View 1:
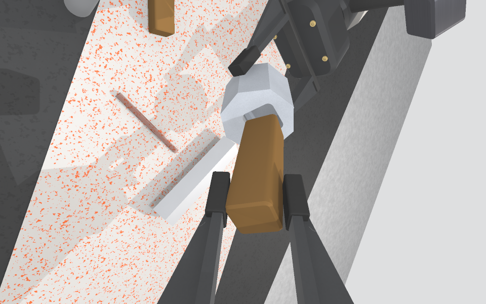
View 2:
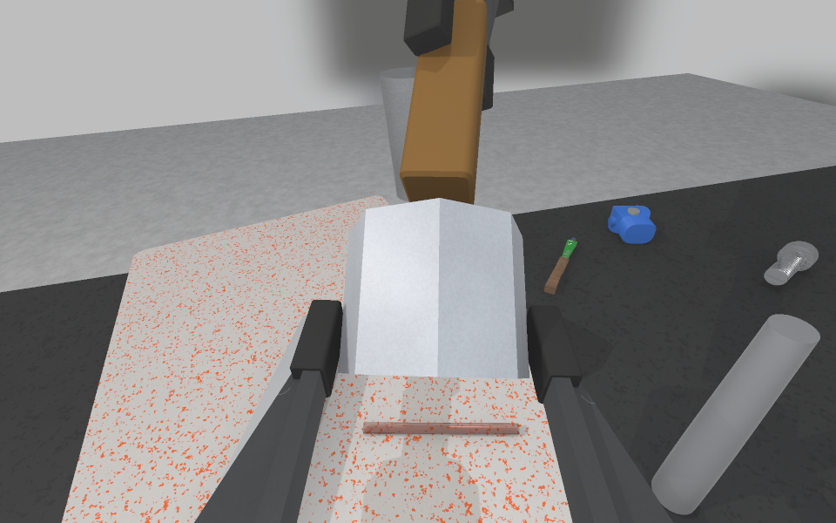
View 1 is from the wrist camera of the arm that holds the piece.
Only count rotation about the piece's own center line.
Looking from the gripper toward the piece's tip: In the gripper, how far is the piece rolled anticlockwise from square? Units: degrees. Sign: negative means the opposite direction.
21.7
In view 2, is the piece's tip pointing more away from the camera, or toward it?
Toward
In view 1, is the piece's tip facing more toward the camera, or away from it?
Away
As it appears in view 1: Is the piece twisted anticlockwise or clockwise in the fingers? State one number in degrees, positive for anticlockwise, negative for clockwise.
21.7
